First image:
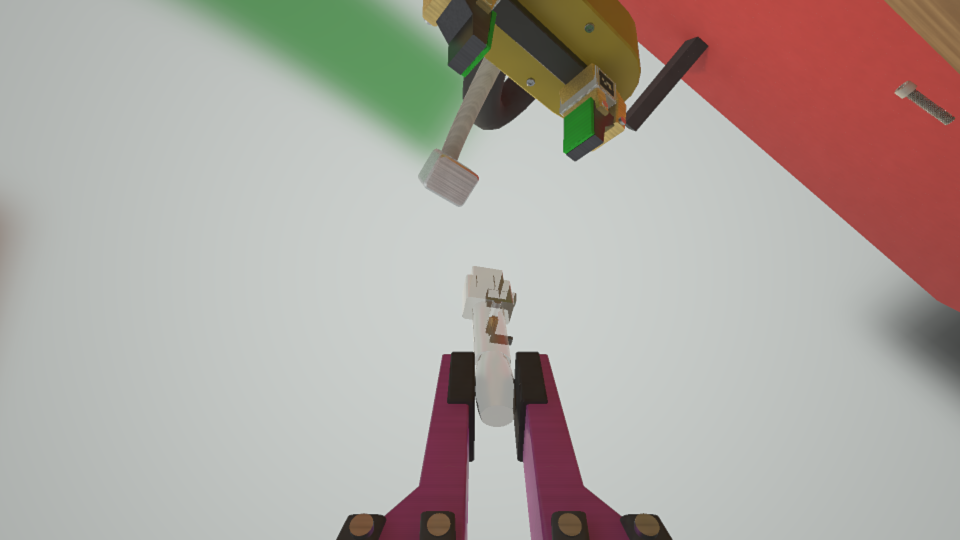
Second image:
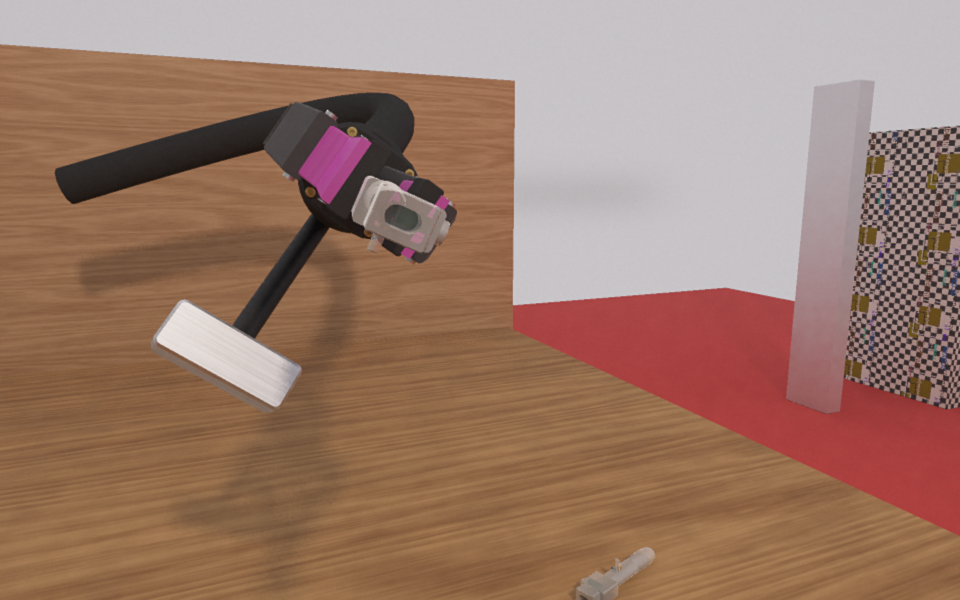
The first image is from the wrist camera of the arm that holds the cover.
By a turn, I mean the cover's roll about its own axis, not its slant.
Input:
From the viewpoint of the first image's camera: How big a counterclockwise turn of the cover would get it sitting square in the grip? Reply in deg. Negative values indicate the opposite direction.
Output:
11
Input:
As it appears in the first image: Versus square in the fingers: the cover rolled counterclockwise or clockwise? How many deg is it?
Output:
clockwise, 11°
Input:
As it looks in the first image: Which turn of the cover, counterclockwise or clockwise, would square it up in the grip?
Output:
counterclockwise
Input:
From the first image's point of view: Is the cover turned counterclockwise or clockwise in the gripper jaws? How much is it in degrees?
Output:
clockwise, 11°
